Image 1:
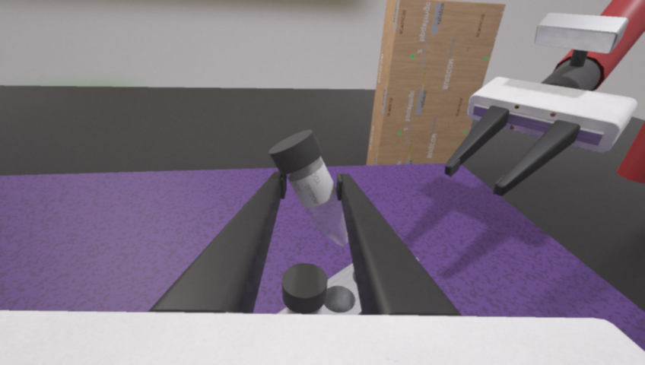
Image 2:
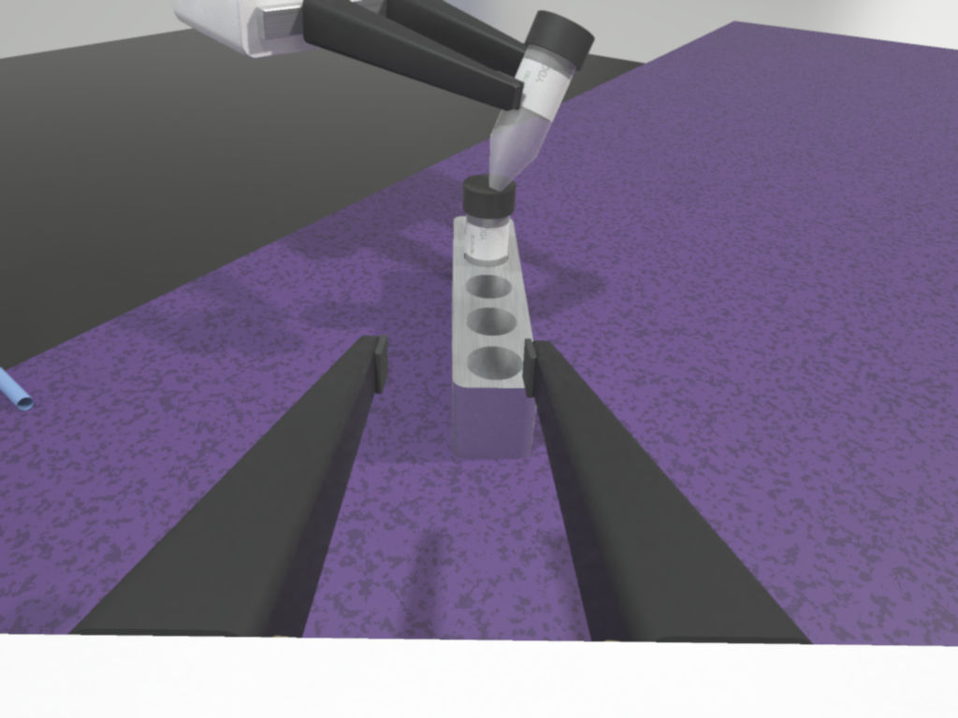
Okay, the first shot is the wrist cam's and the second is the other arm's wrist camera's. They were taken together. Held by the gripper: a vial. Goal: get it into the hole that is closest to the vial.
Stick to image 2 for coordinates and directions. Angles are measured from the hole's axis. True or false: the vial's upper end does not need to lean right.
true
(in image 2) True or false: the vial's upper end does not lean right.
false
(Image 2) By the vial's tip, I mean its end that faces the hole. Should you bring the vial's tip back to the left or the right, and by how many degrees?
The right, 21.0°
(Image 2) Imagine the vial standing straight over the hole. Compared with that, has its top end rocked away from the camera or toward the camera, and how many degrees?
Away from the camera, 18.9 degrees.
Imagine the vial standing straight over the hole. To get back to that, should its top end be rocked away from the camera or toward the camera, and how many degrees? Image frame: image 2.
Toward the camera, 18.9 degrees.
